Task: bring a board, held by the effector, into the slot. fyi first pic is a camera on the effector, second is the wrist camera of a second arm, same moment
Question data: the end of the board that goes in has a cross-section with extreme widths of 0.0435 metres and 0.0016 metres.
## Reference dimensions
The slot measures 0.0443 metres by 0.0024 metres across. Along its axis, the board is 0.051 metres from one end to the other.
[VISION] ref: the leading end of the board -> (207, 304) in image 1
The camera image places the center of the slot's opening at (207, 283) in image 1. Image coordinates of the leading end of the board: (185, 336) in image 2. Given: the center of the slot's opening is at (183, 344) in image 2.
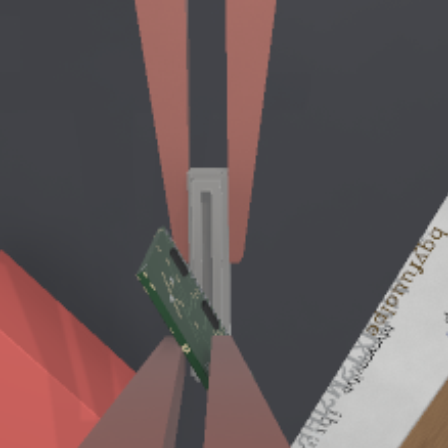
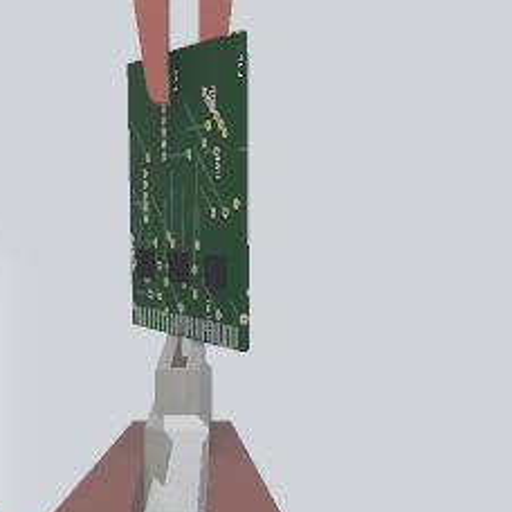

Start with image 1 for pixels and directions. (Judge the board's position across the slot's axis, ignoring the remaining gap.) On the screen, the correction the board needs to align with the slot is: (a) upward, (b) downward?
(a) upward
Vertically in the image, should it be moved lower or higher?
Higher
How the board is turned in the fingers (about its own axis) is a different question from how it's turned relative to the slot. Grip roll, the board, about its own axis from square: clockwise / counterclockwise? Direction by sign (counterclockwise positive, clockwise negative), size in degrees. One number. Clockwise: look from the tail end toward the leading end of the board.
29
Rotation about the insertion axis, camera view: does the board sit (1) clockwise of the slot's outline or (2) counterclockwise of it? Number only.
2
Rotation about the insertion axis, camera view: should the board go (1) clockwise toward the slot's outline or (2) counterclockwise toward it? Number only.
1
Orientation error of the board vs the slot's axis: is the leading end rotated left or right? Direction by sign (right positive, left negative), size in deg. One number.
-1
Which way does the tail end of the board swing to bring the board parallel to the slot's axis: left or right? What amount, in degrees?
1° left
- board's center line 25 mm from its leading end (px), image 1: (204, 333)
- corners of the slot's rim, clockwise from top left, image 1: (200, 191), (211, 191), (214, 372), (203, 372)
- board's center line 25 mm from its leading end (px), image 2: (183, 197)
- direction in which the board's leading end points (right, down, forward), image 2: [0.01, 0.99, 0.14]
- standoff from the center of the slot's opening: 1 mm
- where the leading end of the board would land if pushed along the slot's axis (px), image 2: (185, 340)
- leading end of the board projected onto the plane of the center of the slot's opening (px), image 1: (207, 304)
